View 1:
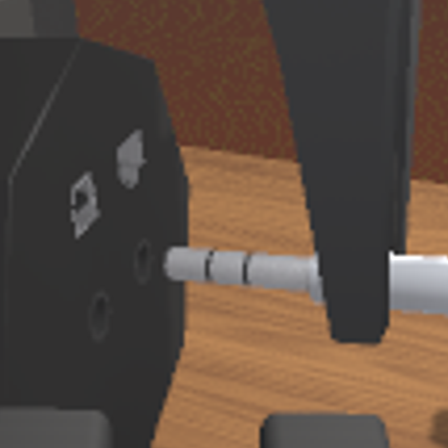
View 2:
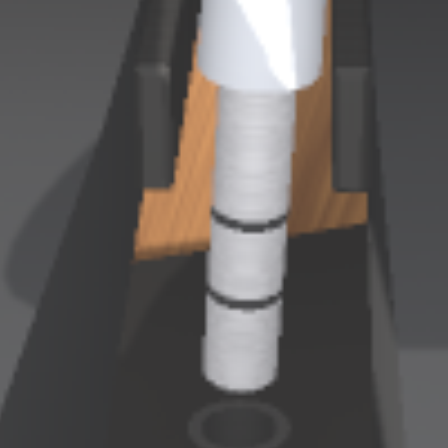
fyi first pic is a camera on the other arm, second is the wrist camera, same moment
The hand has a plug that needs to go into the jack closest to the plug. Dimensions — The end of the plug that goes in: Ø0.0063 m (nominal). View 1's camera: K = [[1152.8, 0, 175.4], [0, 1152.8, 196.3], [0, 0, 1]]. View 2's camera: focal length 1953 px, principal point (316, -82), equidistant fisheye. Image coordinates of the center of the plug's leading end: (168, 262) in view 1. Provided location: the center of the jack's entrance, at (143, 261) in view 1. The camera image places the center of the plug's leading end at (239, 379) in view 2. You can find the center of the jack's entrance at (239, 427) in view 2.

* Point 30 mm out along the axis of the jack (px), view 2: (234, 123)
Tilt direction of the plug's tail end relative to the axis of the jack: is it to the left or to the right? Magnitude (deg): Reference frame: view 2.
4 deg right
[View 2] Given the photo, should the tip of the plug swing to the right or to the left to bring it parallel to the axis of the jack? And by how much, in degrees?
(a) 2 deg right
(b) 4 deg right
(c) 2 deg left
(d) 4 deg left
b
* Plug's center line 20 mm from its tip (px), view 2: (251, 176)
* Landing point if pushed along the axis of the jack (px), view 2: (240, 428)
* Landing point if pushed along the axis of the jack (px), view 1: (143, 261)
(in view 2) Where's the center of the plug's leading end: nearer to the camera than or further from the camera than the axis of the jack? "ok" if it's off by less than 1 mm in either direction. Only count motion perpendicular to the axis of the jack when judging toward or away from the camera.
ok
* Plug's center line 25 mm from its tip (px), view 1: (291, 273)
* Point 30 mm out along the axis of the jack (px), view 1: (292, 270)
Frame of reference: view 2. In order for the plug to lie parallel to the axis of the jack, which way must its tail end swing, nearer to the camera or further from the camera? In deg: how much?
1 deg further
